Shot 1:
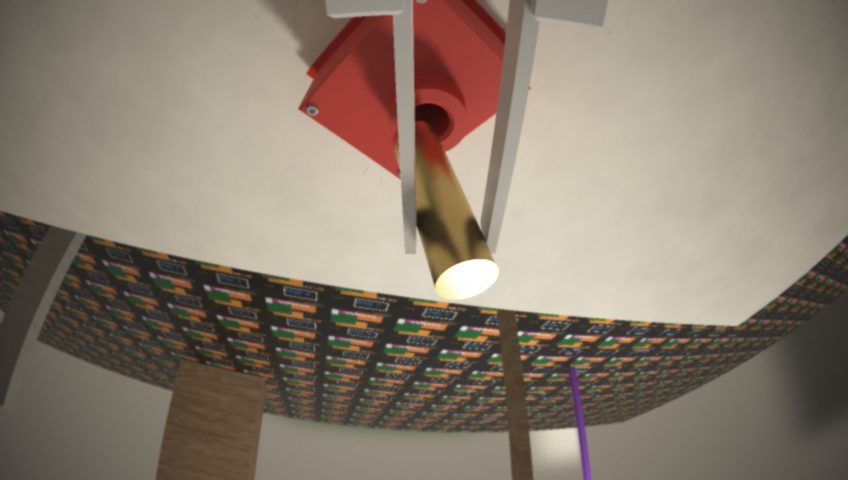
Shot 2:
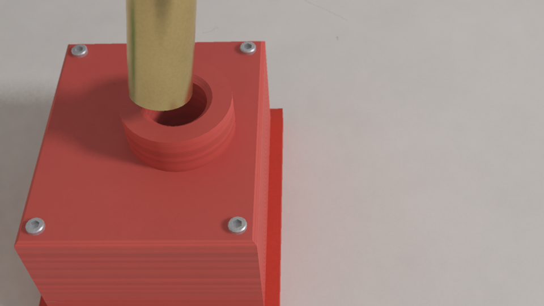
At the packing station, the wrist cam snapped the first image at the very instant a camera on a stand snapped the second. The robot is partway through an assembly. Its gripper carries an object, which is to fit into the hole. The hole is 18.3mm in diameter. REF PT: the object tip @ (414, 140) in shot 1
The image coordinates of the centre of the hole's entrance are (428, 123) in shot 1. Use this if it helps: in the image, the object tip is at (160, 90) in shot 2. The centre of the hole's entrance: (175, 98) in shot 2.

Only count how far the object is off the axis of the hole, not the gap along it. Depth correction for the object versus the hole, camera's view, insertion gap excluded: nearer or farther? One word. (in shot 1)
nearer
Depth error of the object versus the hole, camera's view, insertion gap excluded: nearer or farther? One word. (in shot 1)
farther
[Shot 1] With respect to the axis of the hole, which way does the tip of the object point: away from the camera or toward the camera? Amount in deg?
Away, 1°
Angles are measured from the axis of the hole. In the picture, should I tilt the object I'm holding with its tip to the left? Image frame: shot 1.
No
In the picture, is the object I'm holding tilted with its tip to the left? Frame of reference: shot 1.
Yes
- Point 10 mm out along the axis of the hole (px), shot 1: (428, 137)
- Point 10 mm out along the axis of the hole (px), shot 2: (170, 74)
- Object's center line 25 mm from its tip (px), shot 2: (161, 13)
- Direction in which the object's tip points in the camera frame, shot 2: [-0.11, 0.74, 0.66]
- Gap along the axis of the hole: 9.0 mm
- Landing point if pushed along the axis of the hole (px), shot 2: (165, 112)
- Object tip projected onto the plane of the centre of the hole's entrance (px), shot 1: (415, 127)
